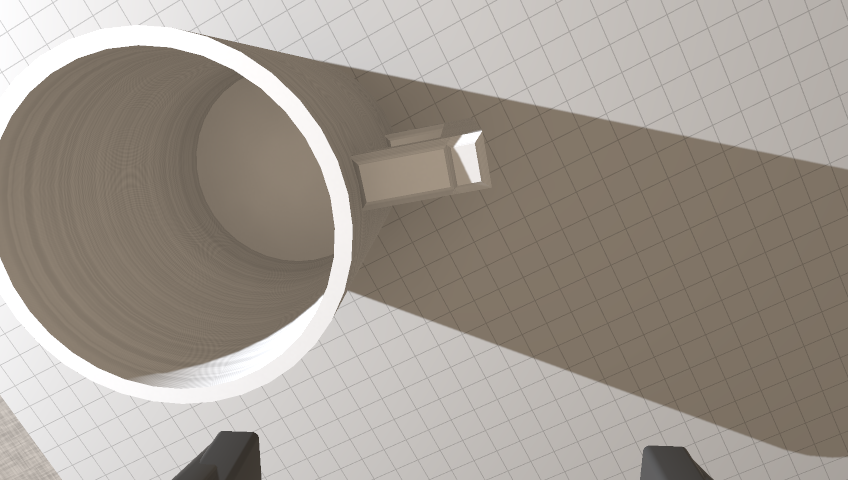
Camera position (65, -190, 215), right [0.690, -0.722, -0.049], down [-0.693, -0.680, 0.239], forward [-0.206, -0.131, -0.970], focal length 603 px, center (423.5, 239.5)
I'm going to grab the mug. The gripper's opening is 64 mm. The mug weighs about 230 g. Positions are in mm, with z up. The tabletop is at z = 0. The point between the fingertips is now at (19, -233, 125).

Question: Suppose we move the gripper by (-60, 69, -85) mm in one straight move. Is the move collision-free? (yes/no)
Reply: no

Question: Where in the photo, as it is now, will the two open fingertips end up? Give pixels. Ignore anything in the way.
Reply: (60, 281) and (260, 286)

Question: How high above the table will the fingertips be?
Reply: 40 mm

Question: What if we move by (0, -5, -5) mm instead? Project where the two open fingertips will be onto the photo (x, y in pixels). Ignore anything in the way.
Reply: (289, 464) and (648, 477)
